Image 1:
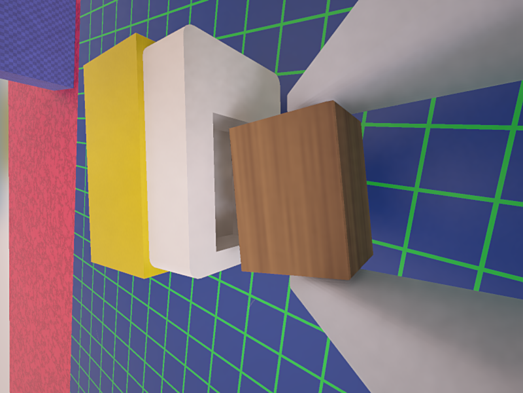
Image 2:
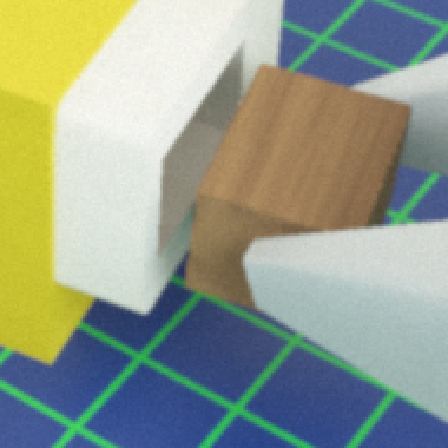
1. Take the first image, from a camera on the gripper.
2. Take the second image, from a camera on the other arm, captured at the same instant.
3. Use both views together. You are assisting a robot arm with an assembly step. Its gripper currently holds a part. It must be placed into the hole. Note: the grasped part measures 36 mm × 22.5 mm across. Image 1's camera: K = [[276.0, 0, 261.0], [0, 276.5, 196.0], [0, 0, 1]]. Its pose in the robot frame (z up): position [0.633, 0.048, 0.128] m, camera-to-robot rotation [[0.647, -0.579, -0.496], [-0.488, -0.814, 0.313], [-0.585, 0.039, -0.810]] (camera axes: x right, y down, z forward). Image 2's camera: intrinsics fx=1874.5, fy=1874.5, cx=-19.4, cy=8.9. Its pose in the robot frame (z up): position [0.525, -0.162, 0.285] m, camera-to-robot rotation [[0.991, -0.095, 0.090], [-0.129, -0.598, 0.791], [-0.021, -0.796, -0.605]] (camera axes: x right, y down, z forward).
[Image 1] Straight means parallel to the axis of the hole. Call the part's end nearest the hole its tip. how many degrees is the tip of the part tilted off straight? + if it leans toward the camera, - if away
+3°

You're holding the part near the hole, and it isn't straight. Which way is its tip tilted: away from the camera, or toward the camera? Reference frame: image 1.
toward

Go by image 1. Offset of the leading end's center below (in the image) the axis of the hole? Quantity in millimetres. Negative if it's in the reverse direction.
4.4

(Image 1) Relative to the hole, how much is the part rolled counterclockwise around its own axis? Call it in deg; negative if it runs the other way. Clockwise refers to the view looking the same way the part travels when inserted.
0

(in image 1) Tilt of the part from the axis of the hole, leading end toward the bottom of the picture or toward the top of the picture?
down

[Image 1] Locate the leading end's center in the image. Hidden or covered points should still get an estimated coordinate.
[259, 197]

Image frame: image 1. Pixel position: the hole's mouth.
[242, 182]

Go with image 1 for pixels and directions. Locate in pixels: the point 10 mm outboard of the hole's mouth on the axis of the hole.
[270, 182]

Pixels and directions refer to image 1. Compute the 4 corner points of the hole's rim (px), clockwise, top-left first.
[212, 112], [264, 127], [265, 237], [216, 252]

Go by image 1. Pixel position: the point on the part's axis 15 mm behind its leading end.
[307, 193]

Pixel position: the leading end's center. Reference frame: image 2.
[222, 172]

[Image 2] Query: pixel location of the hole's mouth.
[201, 146]

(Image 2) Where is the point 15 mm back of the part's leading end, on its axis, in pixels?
[306, 197]

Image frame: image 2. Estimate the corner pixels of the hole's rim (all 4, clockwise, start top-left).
[245, 37], [237, 134], [156, 259], [161, 159]

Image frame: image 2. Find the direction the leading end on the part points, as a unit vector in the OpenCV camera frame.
[-0.92, -0.26, 0.30]

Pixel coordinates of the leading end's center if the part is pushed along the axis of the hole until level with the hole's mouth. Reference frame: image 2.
[191, 162]

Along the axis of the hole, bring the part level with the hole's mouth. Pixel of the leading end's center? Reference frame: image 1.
[243, 197]
